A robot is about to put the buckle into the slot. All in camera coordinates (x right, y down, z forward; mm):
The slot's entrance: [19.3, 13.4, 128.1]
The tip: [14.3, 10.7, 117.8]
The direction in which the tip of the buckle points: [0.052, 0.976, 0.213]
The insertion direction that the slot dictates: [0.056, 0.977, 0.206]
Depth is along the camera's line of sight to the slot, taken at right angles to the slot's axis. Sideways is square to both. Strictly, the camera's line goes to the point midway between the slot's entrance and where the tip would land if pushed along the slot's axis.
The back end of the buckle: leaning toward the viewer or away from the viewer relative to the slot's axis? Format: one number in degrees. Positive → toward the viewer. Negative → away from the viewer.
0

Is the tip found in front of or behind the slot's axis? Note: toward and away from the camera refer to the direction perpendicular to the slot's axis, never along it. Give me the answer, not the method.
In front

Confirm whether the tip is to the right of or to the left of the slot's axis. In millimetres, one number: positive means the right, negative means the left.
-3.5
